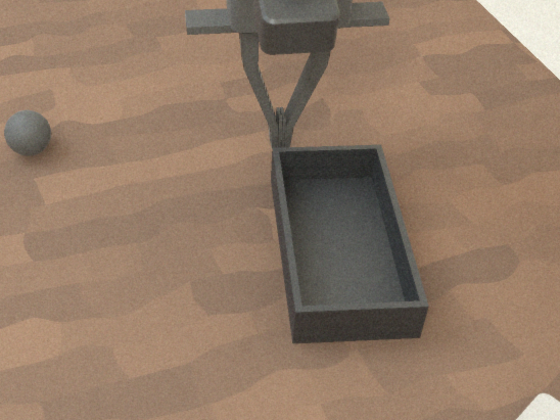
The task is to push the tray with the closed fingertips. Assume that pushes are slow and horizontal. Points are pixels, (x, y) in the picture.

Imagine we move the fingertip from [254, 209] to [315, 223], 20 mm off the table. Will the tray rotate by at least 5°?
No.
